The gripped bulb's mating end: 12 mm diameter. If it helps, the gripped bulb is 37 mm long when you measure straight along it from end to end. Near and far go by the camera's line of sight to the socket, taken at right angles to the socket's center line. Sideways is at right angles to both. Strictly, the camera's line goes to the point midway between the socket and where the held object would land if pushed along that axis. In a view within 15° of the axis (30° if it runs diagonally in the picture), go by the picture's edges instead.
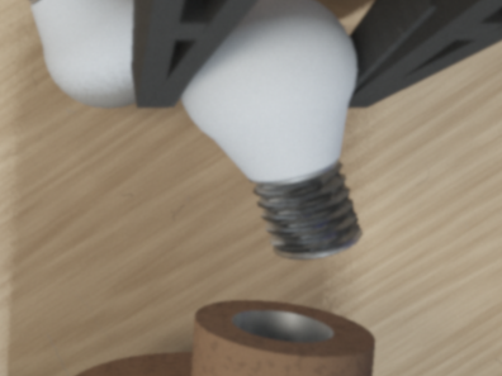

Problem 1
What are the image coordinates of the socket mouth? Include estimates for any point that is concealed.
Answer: (281, 325)
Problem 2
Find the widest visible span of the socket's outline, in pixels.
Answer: 102 px
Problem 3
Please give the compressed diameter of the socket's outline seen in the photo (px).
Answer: 29 px
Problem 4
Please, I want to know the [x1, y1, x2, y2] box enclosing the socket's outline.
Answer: [231, 310, 332, 342]
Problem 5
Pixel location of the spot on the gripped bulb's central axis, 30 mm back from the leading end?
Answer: (253, 42)
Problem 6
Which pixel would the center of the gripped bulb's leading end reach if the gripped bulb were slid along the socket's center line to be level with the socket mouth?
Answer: (311, 331)
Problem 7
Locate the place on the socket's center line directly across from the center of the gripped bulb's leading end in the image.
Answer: (286, 239)
